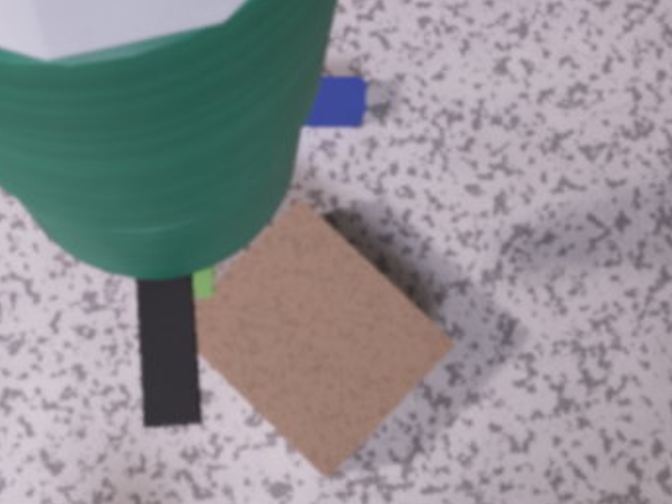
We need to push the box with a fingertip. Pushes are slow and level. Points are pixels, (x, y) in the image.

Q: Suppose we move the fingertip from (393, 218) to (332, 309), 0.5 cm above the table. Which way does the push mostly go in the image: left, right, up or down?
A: down

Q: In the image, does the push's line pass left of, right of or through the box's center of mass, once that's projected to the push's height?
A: Through it

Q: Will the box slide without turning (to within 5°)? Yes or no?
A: Yes
